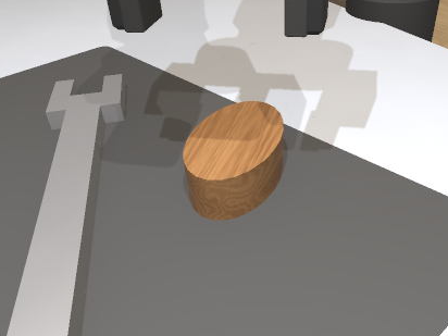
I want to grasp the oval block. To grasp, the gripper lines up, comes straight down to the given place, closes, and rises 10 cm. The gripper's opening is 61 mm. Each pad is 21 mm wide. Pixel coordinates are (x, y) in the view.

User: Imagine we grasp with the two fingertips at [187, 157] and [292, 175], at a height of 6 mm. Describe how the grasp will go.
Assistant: It's held firmly, and lifts cleanly.
